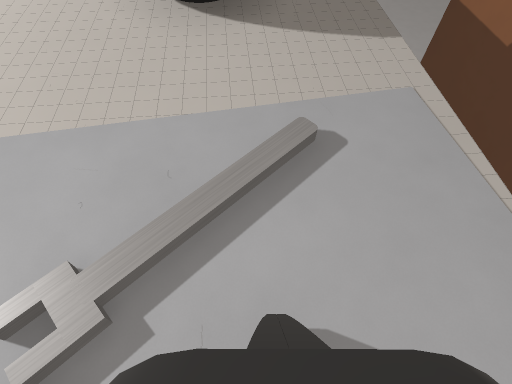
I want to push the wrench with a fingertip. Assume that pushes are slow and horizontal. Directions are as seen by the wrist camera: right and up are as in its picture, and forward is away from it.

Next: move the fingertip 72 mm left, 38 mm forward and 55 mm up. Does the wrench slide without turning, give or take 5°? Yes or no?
No
